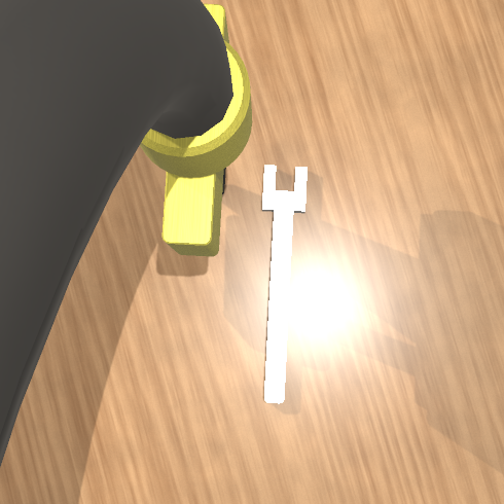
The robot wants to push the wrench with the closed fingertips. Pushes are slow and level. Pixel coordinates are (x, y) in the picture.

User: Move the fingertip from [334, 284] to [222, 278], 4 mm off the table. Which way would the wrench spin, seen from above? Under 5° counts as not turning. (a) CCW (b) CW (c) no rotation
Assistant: b
